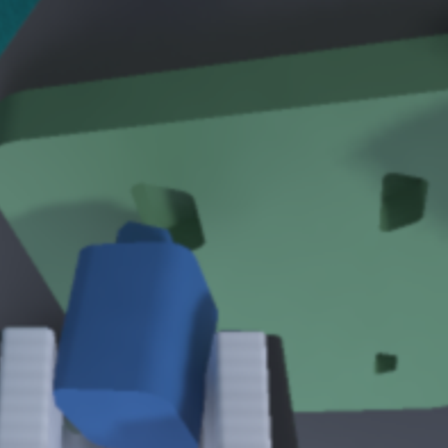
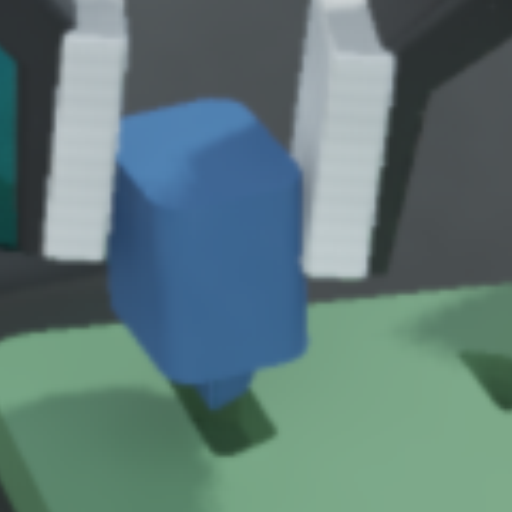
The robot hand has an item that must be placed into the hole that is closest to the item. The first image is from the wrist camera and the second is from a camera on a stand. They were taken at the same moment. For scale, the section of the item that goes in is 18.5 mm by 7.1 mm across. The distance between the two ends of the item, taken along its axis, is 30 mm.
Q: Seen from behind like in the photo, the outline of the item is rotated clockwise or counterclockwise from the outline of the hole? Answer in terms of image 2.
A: counterclockwise

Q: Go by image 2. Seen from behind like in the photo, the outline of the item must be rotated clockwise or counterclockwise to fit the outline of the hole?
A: clockwise

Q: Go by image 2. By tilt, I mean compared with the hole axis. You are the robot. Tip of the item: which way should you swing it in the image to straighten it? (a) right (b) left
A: b

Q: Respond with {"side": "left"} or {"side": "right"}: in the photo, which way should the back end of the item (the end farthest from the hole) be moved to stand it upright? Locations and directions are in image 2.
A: {"side": "right"}
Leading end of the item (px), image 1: (158, 249)
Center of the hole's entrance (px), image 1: (171, 222)
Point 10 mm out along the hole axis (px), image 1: (168, 276)
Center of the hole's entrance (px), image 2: (224, 409)
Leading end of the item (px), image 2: (210, 372)
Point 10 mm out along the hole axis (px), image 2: (228, 336)
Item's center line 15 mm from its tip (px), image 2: (204, 263)
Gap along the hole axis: 5 mm
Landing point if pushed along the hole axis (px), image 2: (208, 408)
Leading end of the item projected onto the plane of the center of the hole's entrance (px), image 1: (159, 222)
